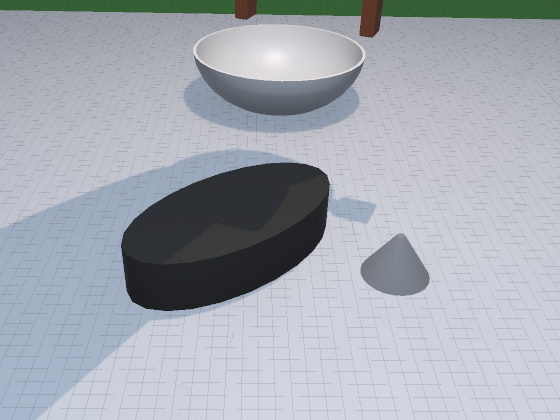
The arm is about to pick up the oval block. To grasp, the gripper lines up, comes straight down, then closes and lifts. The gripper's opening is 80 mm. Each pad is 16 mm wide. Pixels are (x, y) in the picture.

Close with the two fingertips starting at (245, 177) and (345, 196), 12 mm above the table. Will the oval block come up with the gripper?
No.
